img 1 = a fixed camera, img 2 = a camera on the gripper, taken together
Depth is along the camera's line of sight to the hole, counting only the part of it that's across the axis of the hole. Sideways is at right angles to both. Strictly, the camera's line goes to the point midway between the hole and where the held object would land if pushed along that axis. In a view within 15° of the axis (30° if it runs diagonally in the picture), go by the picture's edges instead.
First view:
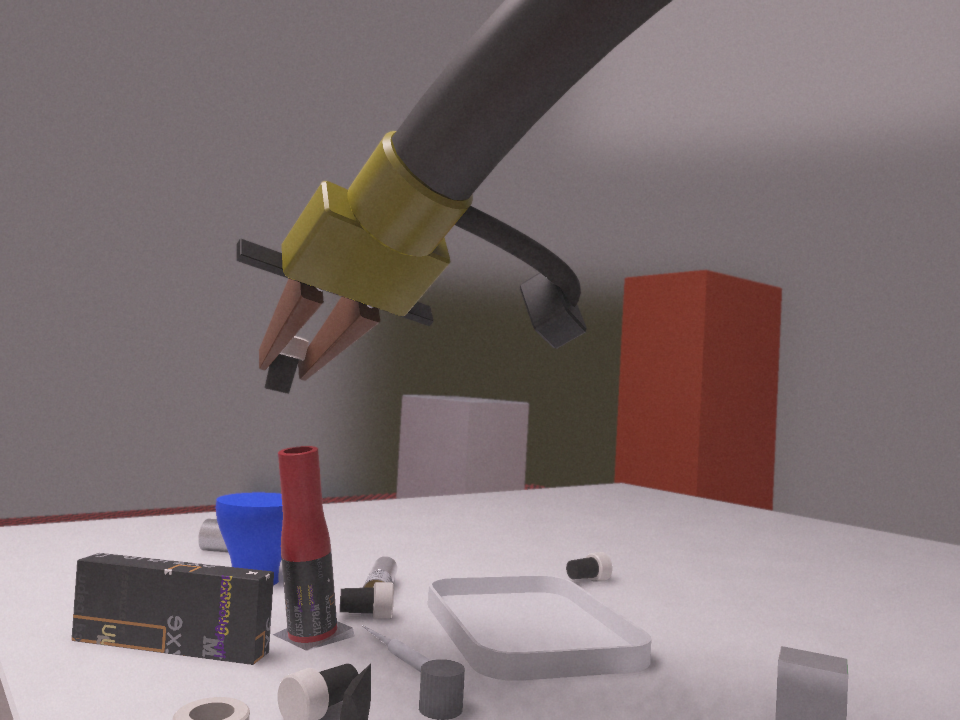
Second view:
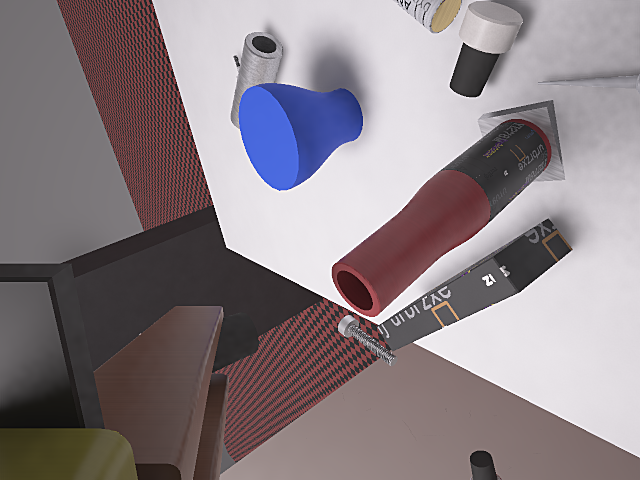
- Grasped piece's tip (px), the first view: (276, 391)
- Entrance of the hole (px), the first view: (298, 450)
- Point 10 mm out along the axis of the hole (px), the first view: (296, 435)
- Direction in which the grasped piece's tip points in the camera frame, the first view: [-0.22, 0.97, -0.13]
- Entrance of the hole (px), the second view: (354, 290)
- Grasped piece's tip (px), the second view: (247, 332)
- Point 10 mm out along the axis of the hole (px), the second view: (336, 306)
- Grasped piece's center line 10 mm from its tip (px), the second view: (223, 341)
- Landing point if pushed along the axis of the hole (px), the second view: (317, 277)
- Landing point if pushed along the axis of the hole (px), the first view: (281, 445)
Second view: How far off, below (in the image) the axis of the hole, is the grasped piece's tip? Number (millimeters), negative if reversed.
-13.6
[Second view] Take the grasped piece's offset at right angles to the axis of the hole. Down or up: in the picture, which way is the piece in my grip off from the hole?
up
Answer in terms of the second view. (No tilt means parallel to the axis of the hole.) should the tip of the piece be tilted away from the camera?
no
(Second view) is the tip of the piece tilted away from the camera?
yes
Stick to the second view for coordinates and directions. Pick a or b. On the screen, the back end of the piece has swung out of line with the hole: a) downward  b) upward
b
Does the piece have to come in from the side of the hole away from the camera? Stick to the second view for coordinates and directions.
Yes
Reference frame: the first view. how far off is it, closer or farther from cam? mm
farther, 20.9 mm
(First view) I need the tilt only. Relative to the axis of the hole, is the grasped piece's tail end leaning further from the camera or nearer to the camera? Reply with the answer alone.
Further
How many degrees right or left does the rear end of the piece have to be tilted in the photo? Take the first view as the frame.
19° left.
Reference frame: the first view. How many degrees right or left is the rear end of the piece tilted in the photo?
19° right.
